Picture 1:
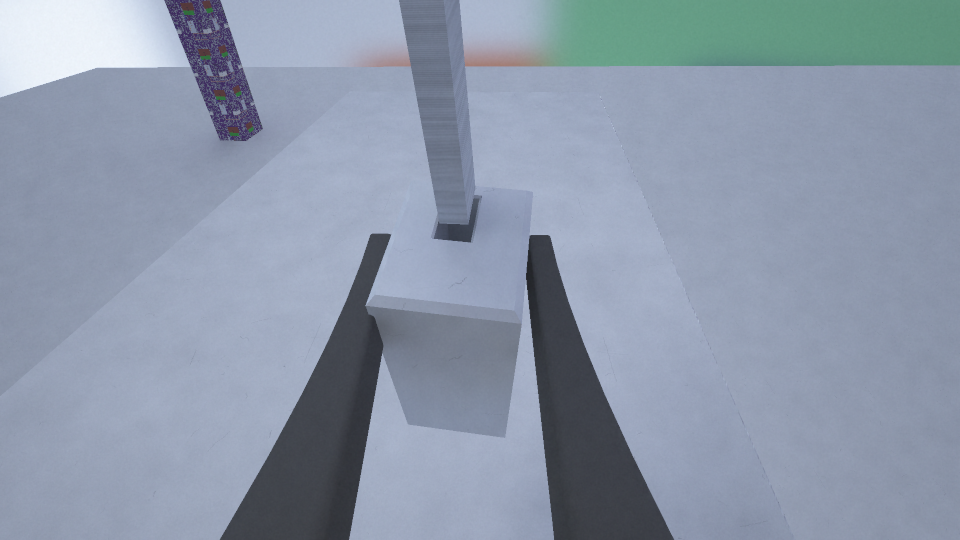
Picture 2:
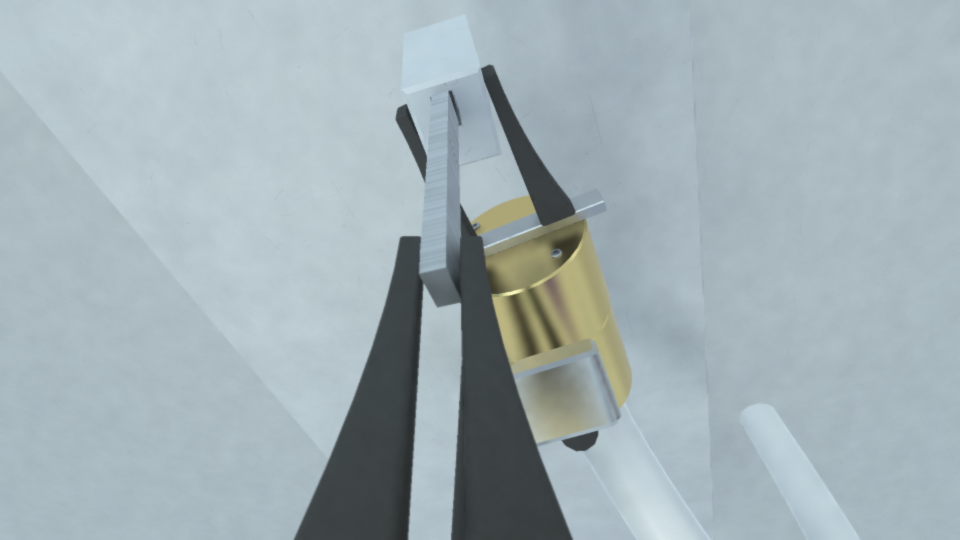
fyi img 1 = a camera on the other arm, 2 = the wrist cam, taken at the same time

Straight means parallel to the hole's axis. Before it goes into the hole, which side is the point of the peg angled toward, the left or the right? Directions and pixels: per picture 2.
It's angled toward the right.
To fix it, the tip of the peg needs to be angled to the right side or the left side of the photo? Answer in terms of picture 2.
It needs to be angled to the left side.
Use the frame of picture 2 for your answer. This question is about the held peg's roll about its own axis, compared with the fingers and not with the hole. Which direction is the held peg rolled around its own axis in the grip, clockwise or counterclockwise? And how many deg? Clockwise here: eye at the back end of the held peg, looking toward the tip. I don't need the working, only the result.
17° counterclockwise
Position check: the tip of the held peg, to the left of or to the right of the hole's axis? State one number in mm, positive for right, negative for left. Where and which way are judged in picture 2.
-0.5
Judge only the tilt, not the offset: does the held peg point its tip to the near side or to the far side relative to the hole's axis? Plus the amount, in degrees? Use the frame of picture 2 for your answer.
1° to the near side
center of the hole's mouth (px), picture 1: (457, 216)
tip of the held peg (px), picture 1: (458, 204)
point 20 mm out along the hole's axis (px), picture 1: (453, 130)
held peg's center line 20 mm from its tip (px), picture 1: (446, 116)
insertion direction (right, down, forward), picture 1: [0.00, 0.63, 0.78]
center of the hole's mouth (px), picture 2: (447, 112)
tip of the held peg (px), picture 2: (445, 108)
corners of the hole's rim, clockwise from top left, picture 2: (431, 97), (452, 91), (462, 125), (442, 131)
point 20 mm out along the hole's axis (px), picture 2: (450, 139)
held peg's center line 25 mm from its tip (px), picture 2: (444, 145)
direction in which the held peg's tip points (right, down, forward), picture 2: [-0.05, -0.71, 0.70]
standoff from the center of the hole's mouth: 1.3 mm
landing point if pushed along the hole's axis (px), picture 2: (445, 106)
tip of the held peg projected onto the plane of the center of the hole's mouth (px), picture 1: (458, 209)
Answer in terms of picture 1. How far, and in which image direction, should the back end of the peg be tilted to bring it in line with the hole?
3° to the right
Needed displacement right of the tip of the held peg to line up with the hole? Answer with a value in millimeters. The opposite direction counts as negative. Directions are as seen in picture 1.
-0.2
